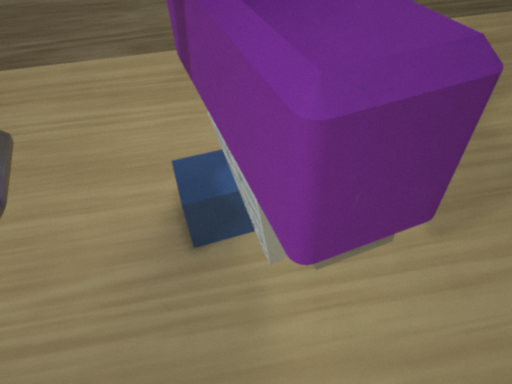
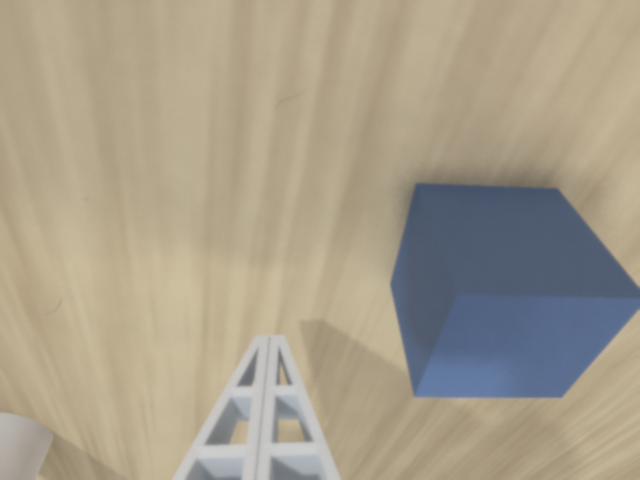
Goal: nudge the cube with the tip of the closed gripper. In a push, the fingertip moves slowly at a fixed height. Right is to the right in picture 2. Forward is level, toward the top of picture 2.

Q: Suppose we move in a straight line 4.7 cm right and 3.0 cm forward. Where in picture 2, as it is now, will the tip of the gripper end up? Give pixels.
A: (503, 243)

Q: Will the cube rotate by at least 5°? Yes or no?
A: Yes
